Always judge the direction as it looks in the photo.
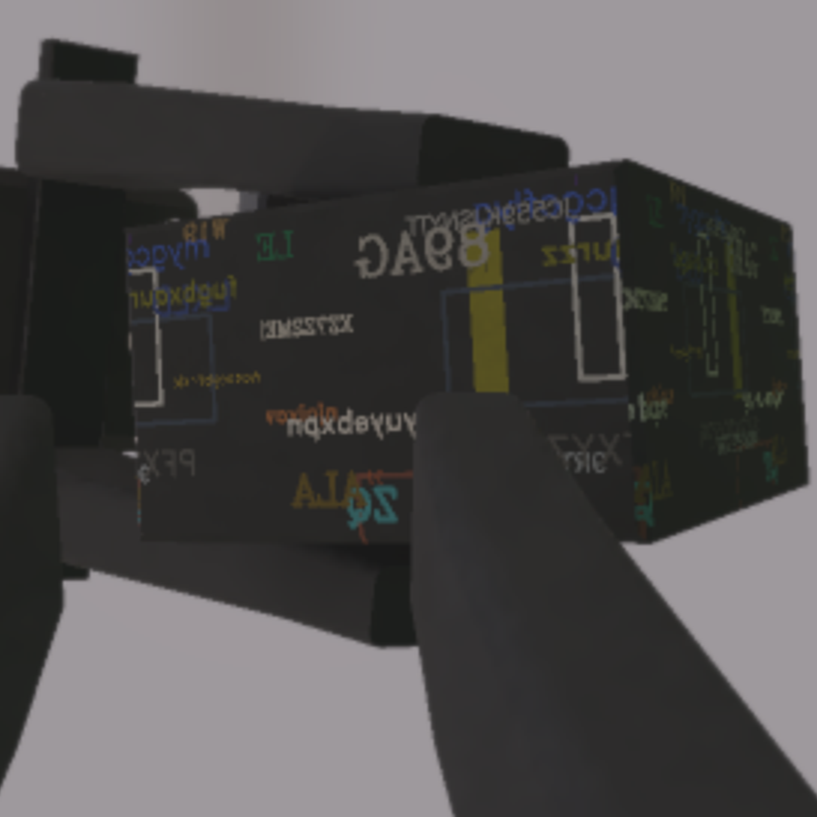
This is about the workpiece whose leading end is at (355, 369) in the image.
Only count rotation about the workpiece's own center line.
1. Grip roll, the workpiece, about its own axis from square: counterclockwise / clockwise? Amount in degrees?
counterclockwise, 10°
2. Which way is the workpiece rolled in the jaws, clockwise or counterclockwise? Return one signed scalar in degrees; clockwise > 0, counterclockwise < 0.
-10
